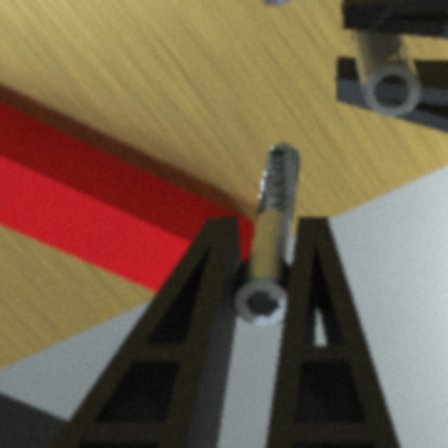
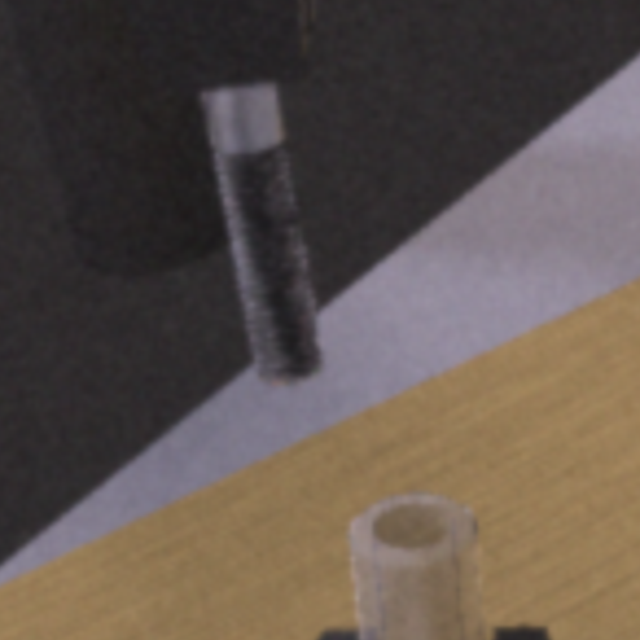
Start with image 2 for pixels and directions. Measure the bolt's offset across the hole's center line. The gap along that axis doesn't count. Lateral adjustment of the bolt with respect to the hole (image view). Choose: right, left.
Right
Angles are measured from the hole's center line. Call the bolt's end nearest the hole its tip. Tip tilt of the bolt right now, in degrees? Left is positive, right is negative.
-4°
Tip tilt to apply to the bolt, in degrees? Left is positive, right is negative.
+4°
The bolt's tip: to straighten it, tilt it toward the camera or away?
Away, by 7°.
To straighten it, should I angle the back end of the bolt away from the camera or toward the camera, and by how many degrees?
Toward the camera, 7 degrees
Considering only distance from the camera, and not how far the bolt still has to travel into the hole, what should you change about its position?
Move it closer to the camera
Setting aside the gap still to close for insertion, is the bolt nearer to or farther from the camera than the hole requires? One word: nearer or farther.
farther
